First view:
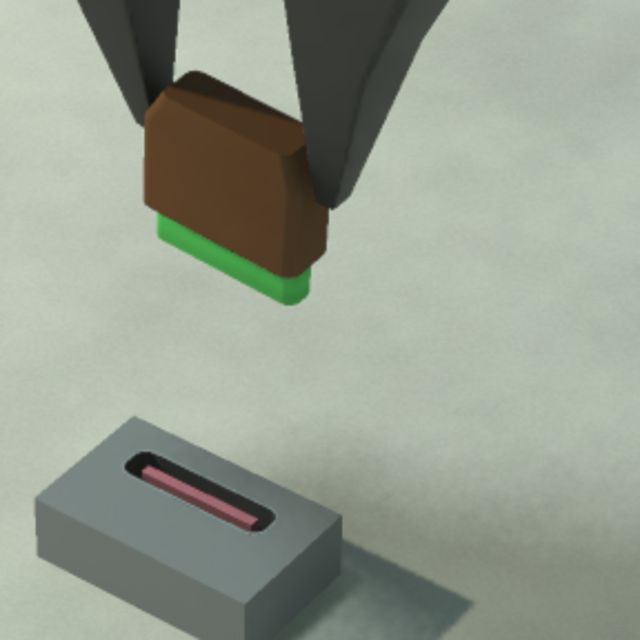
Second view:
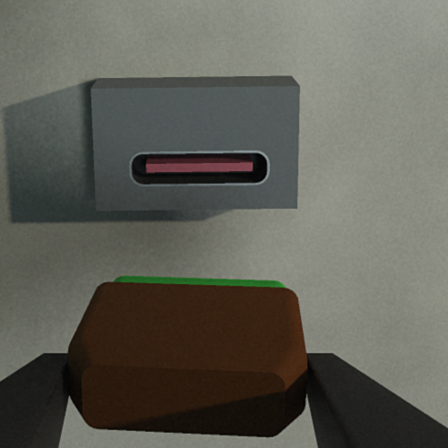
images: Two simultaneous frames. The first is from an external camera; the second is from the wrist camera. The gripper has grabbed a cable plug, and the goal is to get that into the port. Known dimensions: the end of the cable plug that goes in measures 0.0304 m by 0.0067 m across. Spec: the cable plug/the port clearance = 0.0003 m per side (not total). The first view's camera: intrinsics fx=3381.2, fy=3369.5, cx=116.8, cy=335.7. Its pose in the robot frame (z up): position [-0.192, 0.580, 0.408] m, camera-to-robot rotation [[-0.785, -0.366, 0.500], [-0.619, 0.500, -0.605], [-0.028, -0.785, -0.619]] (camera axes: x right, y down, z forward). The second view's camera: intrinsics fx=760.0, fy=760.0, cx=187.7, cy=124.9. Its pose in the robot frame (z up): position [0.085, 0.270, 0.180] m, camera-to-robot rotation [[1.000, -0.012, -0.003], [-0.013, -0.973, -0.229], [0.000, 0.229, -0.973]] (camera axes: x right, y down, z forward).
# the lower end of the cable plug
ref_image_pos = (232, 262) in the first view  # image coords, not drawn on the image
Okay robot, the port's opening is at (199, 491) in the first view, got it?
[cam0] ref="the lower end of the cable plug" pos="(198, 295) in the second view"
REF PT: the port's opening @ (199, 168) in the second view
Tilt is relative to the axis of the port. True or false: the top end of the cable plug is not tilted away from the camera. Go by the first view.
True
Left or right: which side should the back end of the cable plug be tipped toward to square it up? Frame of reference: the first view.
Left
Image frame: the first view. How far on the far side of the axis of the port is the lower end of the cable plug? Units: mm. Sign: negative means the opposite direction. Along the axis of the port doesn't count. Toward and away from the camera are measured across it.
6.8
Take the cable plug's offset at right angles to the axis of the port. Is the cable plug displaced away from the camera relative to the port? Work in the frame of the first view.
Yes
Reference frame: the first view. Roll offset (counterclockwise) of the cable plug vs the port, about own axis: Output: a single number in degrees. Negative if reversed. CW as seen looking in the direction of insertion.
-1
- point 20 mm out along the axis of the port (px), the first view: (197, 405)
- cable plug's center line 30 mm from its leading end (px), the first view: (238, 126)
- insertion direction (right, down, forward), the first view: [0.03, 0.78, 0.62]
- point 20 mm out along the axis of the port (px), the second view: (200, 196)
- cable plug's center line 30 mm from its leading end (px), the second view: (184, 389)
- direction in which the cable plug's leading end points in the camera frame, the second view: [0.08, -0.20, 0.98]
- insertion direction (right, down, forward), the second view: [0.00, -0.23, 0.97]
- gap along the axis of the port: 45.9 mm
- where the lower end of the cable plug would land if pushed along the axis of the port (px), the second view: (196, 206)
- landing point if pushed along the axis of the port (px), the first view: (234, 466)
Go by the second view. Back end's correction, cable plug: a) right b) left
a
